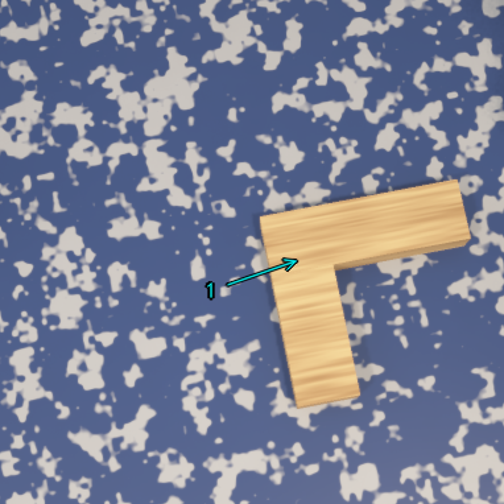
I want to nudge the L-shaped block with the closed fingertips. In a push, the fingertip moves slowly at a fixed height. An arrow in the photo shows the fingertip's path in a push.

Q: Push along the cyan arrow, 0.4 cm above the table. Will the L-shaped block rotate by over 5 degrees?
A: Yes
